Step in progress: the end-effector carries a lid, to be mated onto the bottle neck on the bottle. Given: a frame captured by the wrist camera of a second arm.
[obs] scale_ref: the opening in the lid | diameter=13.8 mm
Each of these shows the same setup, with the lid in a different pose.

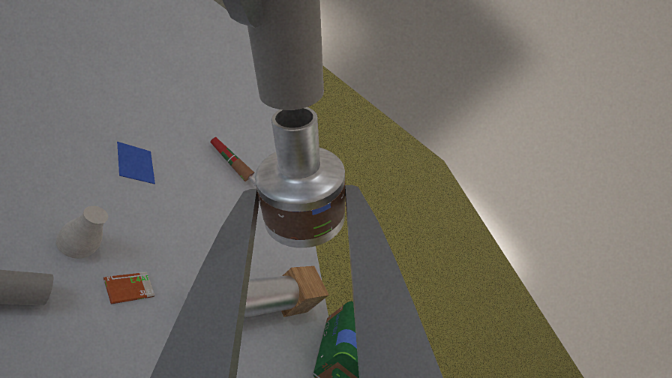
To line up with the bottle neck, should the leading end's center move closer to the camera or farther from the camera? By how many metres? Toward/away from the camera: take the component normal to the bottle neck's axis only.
0.0000 m
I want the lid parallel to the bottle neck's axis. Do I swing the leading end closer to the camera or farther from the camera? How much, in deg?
0°
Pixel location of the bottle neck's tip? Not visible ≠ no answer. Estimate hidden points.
[294, 117]
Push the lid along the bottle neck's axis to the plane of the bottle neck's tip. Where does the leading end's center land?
[294, 117]

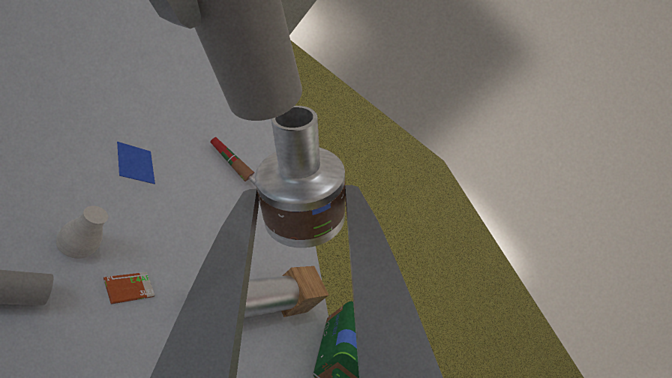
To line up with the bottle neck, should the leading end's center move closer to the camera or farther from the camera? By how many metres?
Farther, 0.0117 m
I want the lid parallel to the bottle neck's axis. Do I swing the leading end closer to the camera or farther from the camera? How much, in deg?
Closer, 7°
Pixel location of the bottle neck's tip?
[294, 117]
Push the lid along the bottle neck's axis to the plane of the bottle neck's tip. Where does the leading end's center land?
[273, 145]

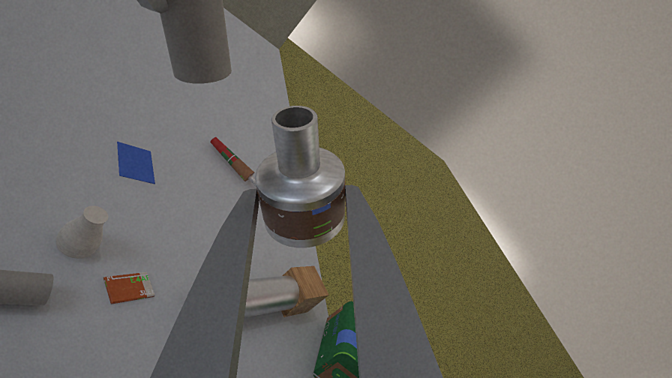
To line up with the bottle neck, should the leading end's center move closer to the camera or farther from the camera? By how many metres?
Closer, 0.0251 m
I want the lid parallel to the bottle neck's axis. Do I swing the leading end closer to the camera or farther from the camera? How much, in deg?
Farther, 4°
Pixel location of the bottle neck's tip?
[294, 117]
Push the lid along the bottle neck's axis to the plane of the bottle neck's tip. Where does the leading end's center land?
[206, 86]

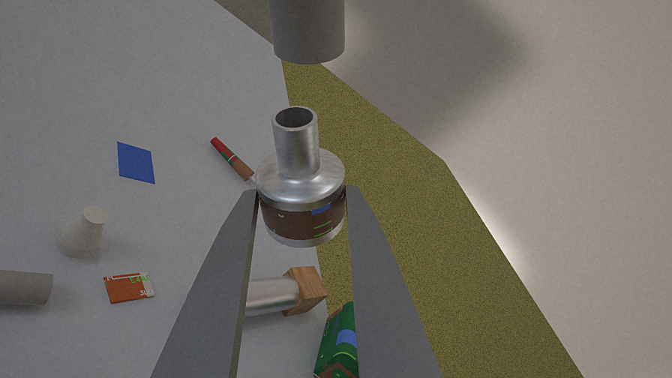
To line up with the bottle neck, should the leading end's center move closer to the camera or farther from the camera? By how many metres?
Farther, 0.0017 m
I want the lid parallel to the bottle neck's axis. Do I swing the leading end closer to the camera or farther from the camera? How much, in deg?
0°
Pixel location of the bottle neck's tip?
[294, 117]
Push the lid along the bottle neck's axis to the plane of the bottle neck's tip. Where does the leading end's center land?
[314, 119]

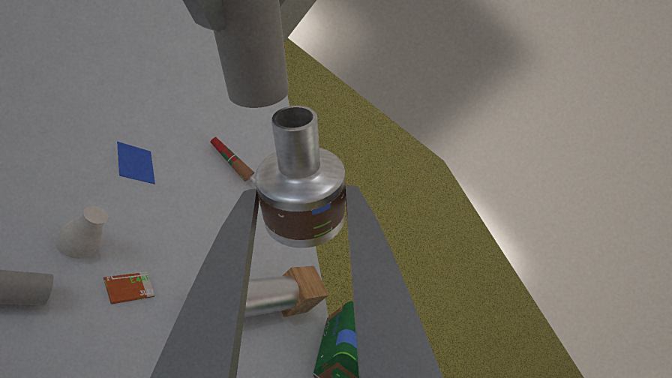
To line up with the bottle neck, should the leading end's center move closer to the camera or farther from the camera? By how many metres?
Closer, 0.0083 m
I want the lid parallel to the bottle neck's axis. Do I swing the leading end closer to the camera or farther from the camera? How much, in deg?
0°
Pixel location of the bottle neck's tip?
[294, 117]
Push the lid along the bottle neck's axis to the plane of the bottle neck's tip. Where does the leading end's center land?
[261, 105]

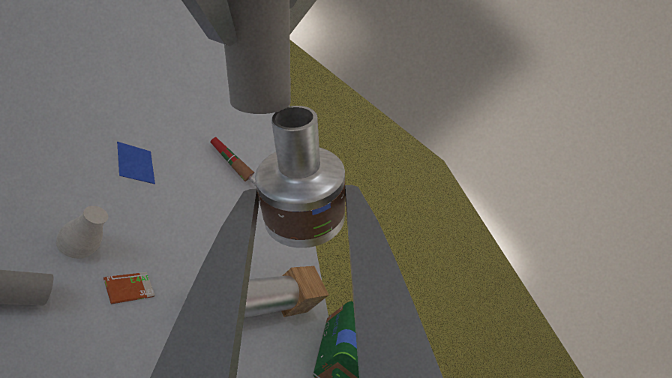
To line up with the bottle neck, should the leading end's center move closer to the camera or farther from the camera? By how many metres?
Closer, 0.0073 m
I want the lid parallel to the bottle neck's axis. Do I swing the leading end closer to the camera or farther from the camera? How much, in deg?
Farther, 7°
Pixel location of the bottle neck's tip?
[294, 117]
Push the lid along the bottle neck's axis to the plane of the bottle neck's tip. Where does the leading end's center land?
[261, 106]

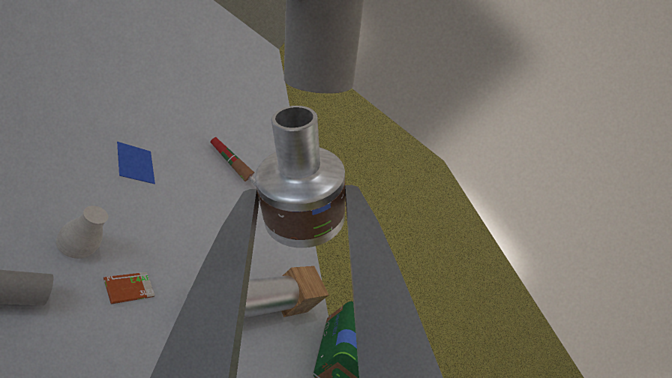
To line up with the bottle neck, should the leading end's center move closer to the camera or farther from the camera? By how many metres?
Farther, 0.0059 m
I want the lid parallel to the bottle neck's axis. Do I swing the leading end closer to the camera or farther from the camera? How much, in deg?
Farther, 11°
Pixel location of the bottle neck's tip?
[294, 117]
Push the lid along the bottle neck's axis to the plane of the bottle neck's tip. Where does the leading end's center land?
[321, 127]

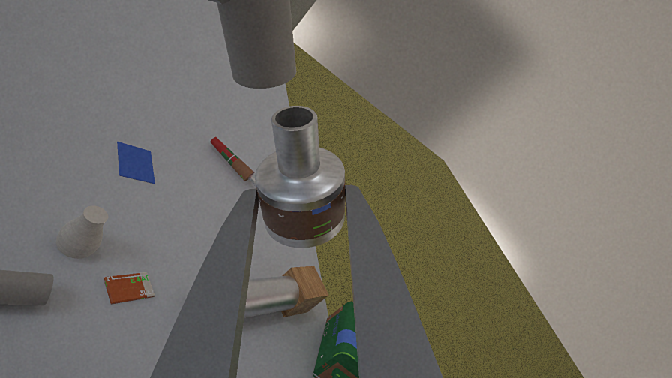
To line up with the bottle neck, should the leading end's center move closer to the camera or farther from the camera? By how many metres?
Closer, 0.0061 m
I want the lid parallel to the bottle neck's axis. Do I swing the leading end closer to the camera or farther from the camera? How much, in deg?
0°
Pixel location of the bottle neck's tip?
[294, 117]
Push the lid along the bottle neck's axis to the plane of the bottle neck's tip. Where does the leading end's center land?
[270, 107]
